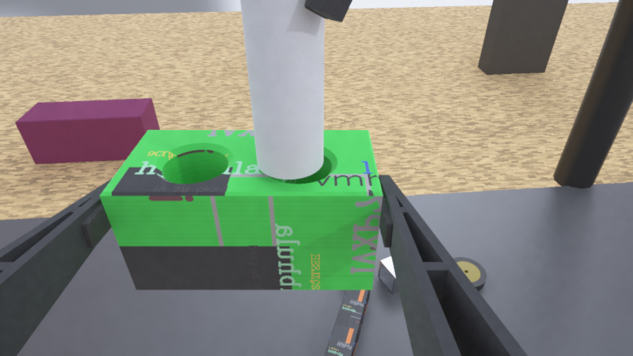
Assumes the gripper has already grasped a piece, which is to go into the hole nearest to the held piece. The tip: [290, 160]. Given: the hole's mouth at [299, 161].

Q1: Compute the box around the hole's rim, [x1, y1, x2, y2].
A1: [266, 145, 331, 180]
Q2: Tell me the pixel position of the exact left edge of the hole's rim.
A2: [266, 163]
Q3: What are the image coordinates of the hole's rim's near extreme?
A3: [300, 180]
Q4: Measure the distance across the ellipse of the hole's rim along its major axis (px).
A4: 65 px
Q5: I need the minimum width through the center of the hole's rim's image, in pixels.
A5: 35 px
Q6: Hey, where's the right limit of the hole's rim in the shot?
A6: [331, 160]
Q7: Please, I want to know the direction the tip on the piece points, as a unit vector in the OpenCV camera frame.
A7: [0.00, 0.82, 0.57]
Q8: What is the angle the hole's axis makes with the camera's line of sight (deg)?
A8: 57.4°
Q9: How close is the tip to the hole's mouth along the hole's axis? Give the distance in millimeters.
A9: 2.9 mm
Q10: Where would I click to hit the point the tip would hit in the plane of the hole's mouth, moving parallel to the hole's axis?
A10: [290, 167]
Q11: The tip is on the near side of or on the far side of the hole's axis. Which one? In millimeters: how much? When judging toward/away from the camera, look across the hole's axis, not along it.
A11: Near side, 3.5 mm
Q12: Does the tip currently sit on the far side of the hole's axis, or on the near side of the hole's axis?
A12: Near side
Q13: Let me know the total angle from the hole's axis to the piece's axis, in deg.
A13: 0.0°
